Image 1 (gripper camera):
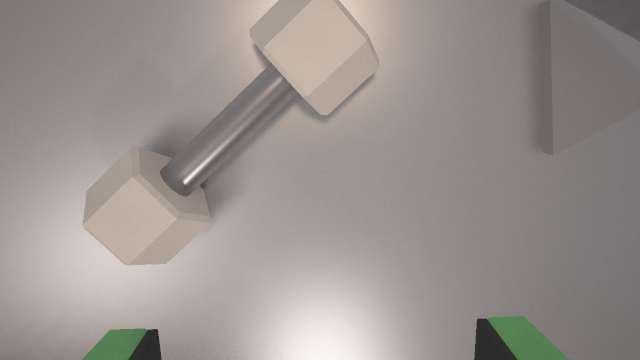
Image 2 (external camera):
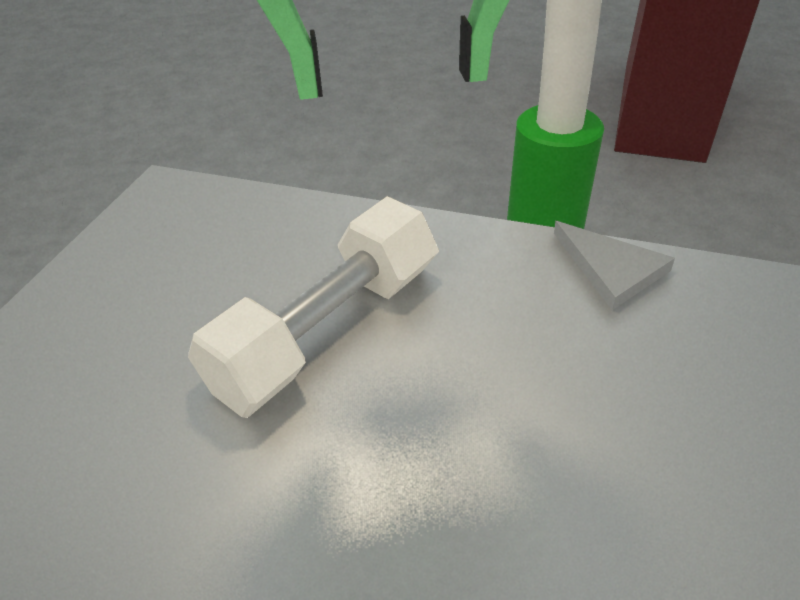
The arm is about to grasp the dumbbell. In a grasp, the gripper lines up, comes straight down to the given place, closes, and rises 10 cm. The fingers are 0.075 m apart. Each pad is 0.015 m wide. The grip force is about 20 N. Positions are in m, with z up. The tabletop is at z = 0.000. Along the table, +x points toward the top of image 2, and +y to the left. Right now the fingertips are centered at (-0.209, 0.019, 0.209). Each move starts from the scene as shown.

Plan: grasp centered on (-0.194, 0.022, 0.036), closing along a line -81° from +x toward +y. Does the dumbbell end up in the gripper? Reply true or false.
false

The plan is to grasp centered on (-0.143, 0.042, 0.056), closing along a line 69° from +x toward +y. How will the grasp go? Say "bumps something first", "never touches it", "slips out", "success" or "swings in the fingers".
slips out

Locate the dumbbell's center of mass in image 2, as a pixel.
(322, 298)
